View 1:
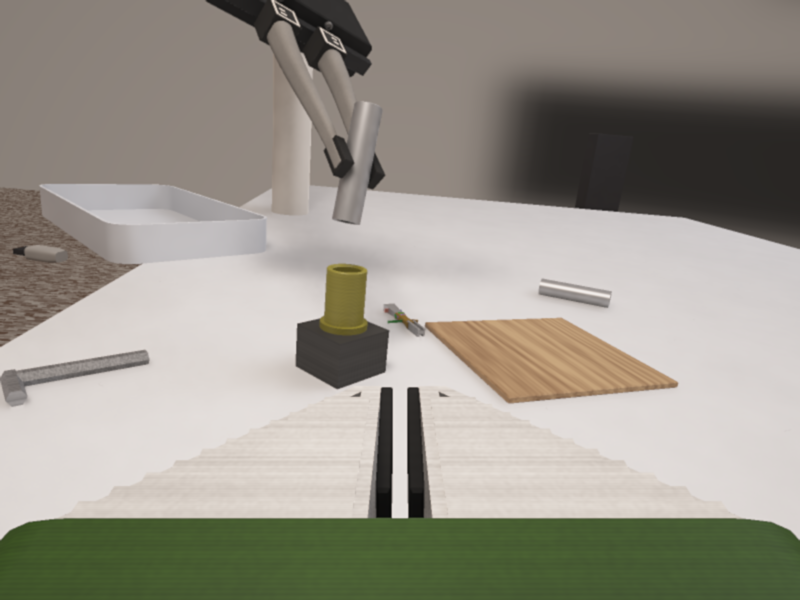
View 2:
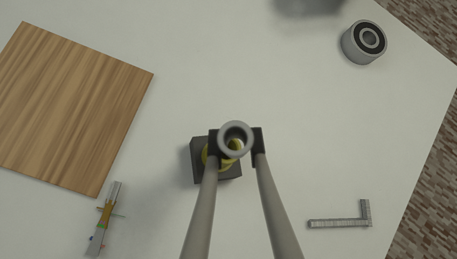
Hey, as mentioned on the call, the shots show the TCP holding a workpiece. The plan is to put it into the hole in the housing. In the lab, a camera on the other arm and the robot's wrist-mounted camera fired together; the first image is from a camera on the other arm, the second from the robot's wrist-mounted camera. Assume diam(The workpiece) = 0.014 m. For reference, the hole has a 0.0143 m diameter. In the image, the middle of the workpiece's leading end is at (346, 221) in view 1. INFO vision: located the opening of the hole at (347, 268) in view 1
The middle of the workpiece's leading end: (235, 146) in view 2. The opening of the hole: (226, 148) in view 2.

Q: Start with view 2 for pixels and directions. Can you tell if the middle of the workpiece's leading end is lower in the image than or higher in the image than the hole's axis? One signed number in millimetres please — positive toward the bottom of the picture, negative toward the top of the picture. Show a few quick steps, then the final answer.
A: Tip at (235, 146), hole at (226, 148)
Gap along the axis ≈ 22.5 mm
Pushed straight in, it lands at (227, 153)
Its miss has a component of 5.1 px toward the bottom of the picture
Scale that way ≈ 1.53 px/mm
Offset = 5.1 / 1.53 = 3.3 mm
=> 3.3
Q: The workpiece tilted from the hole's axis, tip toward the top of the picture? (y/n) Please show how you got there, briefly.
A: Tip at (235, 146)
50 mm back along its center line: (235, 139)
If it were straight, that would be at (266, 122)
The difference has a component of 17.4 px toward the bottom of the picture
At about 2.38 px/mm, that's 17.4 / 2.38 = 7.3 mm
Its tail end leans asin(7.3 / 50) = 8° that way, so its tip points toward the top of the picture
=> Yes
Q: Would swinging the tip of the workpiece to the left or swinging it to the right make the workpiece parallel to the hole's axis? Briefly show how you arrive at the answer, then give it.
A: Tip at (235, 146)
50 mm back along its center line: (235, 139)
If it were straight, that would be at (266, 122)
The difference has a component of 29.7 px to the left
At about 2.35 px/mm, that's 29.7 / 2.35 = 12.6 mm
Its tail end leans asin(12.6 / 50) = 15° that way, so its tip points to the right
=> Left
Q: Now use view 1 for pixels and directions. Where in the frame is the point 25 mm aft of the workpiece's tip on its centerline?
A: (356, 171)
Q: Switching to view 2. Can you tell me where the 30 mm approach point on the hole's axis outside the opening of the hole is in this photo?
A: (238, 138)
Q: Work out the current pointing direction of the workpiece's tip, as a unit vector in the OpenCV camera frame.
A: [0.03, 0.11, 0.99]
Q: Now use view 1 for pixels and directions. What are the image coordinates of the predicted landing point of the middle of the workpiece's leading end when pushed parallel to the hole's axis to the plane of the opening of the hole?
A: (343, 266)
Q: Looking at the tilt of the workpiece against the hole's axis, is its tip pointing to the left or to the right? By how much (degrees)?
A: 7° left
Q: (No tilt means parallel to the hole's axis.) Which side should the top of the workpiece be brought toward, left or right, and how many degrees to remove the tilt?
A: Left, 7°
